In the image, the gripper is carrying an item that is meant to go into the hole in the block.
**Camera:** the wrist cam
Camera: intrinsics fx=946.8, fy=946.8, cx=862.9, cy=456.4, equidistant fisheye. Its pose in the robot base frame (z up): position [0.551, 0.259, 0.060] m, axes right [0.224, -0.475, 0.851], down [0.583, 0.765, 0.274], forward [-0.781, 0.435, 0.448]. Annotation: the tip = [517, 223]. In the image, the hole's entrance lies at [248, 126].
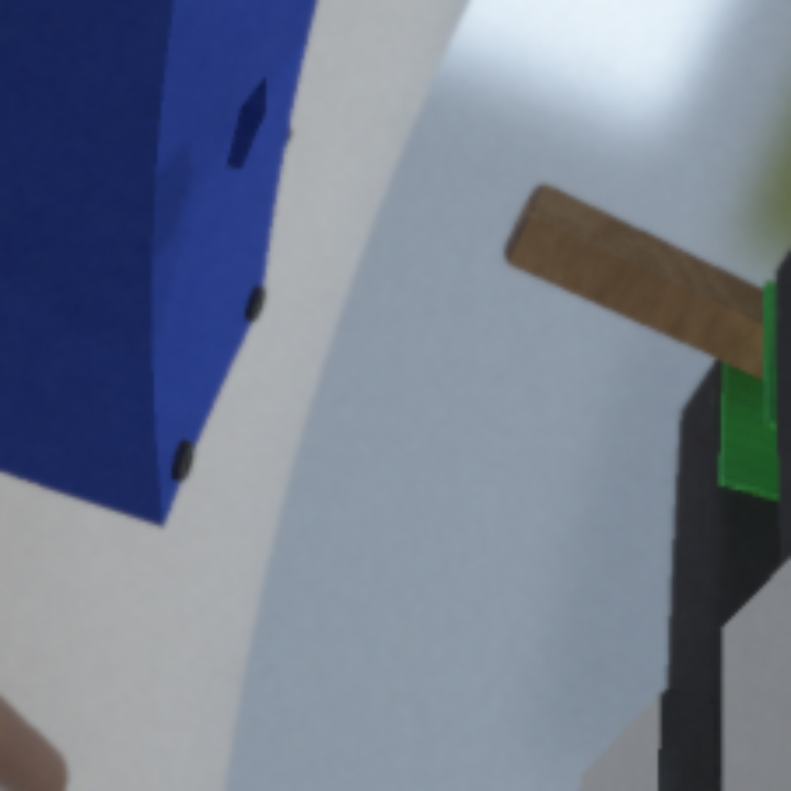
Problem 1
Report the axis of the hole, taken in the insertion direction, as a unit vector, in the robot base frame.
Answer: [0.00, 0.00, -1.00]

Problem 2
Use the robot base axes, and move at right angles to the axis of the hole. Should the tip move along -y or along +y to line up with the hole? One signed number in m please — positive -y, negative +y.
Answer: 0.0003

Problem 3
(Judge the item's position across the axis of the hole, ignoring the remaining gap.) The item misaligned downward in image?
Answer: Yes

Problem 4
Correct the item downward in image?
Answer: No

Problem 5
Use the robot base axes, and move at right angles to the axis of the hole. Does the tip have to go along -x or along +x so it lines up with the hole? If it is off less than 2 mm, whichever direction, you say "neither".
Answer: neither

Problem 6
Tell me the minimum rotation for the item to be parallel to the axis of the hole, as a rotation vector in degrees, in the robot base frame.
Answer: [6, 0, 0]

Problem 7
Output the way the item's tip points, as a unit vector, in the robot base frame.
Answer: [0.00, -0.10, -0.99]

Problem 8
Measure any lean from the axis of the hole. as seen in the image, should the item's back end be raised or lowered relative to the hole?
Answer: it should be raised.
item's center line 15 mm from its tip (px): [653, 286]
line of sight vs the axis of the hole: 75.0 deg
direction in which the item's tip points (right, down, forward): [-0.80, -0.35, -0.49]
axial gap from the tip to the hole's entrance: 0.0288 m
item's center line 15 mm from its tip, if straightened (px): [659, 273]
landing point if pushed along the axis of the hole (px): [244, 132]
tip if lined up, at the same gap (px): [519, 217]
